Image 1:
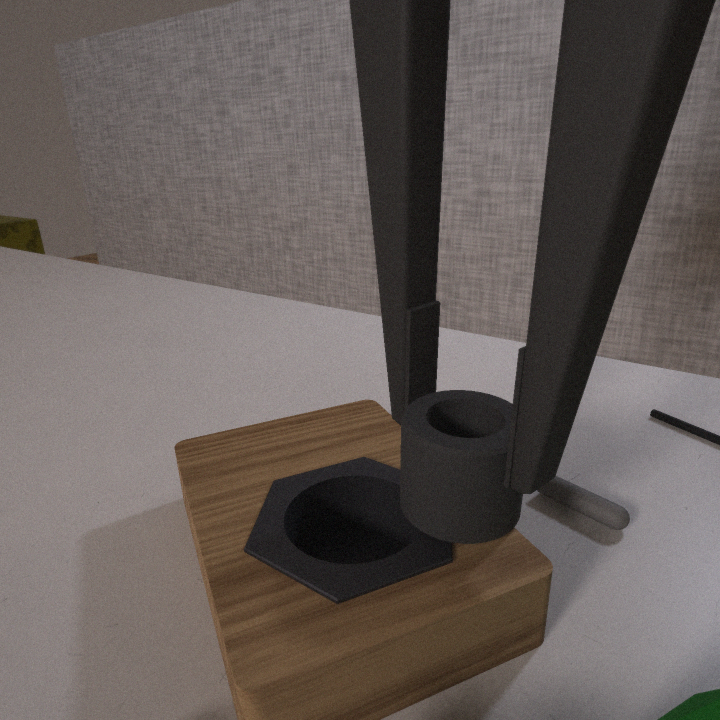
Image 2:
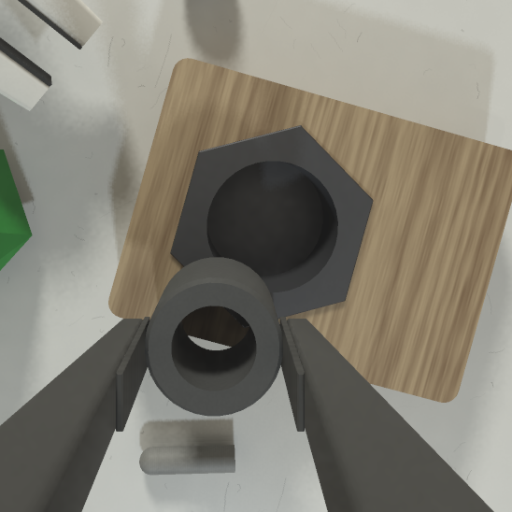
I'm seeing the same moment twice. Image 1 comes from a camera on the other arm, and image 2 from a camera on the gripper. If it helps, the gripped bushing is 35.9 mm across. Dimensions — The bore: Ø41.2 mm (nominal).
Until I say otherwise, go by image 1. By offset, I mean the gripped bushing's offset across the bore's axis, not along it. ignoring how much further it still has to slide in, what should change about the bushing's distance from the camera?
make it closer
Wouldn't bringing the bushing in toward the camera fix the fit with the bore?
Yes
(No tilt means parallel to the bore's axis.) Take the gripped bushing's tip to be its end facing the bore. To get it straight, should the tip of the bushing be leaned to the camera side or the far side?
Lean it 2° to the camera side.
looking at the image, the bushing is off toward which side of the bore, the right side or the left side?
the right side
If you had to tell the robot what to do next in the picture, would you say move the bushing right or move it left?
I'd say move it left.
